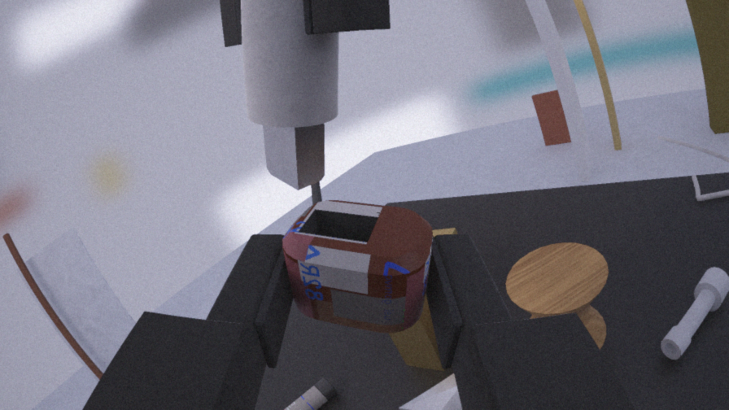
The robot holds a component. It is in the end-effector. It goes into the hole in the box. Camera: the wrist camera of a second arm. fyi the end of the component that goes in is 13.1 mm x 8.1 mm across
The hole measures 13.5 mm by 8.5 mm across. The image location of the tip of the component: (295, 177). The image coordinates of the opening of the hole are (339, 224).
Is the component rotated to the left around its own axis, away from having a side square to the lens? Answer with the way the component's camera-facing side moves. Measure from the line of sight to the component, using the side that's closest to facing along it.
no

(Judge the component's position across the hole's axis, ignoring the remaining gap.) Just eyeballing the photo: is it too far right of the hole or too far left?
It's too far left.

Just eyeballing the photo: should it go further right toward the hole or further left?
It should go further right.

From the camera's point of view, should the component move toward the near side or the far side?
Toward the near side.

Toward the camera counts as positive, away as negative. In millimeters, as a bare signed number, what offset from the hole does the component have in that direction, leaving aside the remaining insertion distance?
-22.0

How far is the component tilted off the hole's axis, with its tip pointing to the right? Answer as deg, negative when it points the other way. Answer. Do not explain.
-3

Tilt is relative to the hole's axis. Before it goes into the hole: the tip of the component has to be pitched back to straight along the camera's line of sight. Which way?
Toward the lens

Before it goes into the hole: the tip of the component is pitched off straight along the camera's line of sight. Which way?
Away from the lens

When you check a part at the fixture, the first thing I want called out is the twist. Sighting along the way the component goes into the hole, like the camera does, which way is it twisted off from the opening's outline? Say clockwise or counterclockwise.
clockwise

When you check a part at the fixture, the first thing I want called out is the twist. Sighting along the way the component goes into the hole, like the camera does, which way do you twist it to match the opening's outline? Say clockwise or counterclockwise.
counterclockwise

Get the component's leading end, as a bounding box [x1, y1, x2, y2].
[270, 166, 321, 190]

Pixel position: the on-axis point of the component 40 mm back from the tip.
(289, 7)

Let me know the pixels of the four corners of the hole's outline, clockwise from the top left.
(315, 209), (378, 217), (367, 242), (297, 232)

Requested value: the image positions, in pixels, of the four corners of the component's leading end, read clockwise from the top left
(270, 174), (293, 166), (321, 180), (298, 190)

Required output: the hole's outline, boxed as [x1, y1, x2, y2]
[297, 209, 378, 242]

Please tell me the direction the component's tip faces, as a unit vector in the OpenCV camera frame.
[-0.04, 0.85, 0.52]

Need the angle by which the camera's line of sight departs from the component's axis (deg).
63°

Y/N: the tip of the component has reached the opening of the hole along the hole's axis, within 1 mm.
yes

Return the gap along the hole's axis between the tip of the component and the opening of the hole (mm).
0.6 mm

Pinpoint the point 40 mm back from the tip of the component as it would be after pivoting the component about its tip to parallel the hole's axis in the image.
(279, 8)

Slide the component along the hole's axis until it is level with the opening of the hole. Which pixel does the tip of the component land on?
(295, 179)
